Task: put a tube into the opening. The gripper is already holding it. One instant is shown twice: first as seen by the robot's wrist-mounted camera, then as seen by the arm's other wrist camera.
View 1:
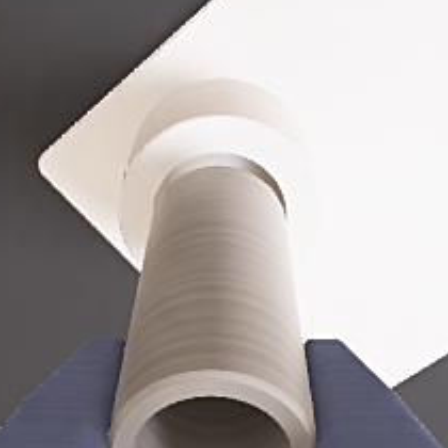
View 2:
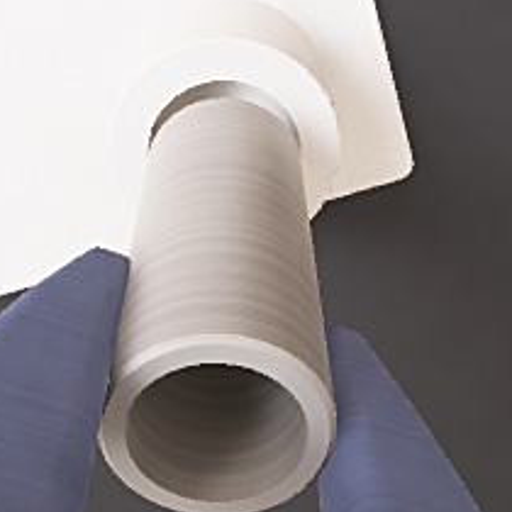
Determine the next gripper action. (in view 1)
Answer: It's lined up and straight, so guide it straight in.
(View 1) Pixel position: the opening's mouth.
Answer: [219, 217]
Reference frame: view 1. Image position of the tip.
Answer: [218, 230]
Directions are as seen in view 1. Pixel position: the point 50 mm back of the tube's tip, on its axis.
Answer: [214, 387]
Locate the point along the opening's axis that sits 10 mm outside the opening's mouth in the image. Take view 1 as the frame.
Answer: [218, 239]
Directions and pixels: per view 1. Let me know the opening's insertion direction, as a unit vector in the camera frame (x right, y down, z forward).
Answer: [0.02, -0.54, 0.84]
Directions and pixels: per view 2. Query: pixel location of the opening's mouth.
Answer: [224, 154]
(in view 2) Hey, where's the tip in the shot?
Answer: [224, 171]
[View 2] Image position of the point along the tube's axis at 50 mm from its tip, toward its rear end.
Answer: [218, 351]
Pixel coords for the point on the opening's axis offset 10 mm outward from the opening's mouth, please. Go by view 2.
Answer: [223, 180]
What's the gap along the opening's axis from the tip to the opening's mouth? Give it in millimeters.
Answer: 6.4 mm
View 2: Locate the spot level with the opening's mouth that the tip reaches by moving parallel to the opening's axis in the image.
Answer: [224, 155]
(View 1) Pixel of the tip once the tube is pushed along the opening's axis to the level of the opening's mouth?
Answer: [218, 216]
